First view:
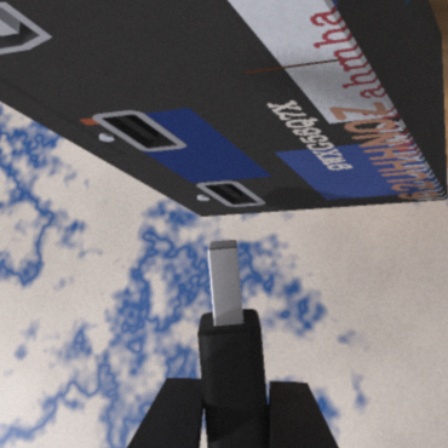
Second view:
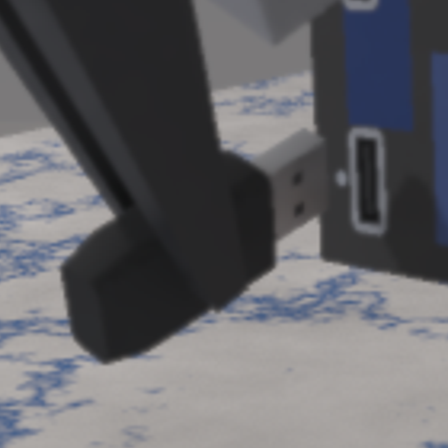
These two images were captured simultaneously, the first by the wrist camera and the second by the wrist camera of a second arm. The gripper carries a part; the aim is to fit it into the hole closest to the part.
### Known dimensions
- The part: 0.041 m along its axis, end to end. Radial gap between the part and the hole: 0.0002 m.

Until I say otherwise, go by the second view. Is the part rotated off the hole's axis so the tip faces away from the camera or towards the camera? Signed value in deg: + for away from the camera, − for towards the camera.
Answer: -4
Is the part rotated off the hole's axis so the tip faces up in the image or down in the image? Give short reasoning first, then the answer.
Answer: Tip at (317, 168)
30 mm back along its center line: (150, 273)
If it were straight, that would be at (135, 201)
The difference has a component of 74.4 px down in the image
At about 7.81 px/mm, that's 74.4 / 7.81 = 9.5 mm
Its rear end leans asin(9.5 / 30) = 18° that way, so its tip points up in the image
Answer: Up
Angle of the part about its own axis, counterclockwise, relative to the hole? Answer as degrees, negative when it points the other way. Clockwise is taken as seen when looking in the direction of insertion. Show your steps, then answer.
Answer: Across its tip, its midline runs from (305, 161) to (328, 175)
Matched to the hole, that would run from (306, 166) to (327, 169)
So it's rolled about 23° clockwise
Answer: -23
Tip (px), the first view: (222, 243)
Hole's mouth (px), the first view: (232, 194)
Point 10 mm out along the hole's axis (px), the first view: (230, 254)
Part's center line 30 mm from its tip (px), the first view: (238, 431)
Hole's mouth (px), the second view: (367, 181)
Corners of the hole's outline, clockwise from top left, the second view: (354, 135), (377, 138), (380, 226), (358, 222)
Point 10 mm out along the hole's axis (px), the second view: (312, 191)
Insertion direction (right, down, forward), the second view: [0.80, -0.22, 0.55]
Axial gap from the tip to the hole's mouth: 9.0 mm
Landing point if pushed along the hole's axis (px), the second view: (366, 158)
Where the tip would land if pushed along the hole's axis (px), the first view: (224, 189)
